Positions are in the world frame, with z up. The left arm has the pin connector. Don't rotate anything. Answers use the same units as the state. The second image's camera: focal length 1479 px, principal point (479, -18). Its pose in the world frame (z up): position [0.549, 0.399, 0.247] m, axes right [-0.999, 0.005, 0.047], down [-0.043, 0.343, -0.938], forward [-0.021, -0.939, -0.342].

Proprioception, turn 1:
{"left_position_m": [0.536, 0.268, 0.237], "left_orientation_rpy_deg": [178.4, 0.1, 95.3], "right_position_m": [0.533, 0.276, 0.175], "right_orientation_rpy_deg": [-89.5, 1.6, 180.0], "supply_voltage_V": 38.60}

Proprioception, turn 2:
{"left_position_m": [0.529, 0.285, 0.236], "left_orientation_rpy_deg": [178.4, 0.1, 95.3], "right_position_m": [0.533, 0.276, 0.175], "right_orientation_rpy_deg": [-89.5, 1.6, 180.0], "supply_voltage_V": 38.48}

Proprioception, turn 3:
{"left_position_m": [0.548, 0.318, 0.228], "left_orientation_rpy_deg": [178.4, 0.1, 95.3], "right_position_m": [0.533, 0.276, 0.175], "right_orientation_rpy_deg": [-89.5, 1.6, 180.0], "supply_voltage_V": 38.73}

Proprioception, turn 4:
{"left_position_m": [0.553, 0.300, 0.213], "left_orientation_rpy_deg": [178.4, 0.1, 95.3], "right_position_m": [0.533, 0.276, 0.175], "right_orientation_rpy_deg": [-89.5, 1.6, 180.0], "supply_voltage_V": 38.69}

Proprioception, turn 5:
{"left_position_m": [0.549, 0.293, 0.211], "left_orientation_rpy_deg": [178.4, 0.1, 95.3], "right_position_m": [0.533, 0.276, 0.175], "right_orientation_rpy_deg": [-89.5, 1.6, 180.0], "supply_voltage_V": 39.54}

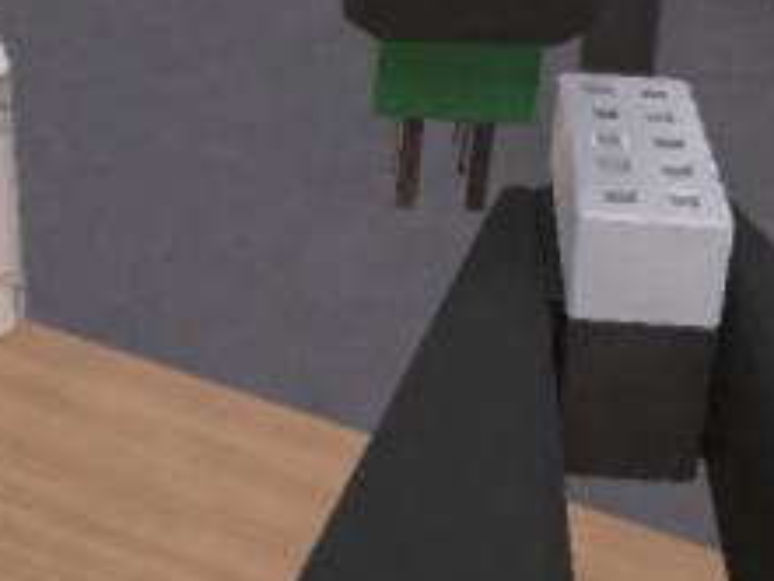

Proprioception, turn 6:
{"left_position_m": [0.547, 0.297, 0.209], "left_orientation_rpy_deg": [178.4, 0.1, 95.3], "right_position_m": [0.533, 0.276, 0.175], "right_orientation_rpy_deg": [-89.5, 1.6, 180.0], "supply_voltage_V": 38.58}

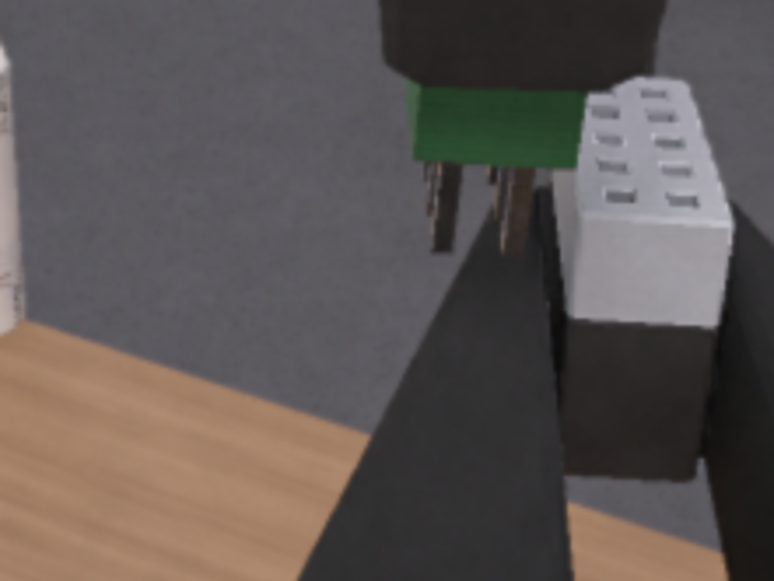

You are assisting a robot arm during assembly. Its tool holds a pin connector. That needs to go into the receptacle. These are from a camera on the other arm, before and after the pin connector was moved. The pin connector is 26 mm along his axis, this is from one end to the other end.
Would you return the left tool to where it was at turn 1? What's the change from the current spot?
[-0.011, -0.029, 0.028]
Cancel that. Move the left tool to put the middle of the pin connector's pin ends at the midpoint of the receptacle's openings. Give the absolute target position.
[0.532, 0.286, 0.208]
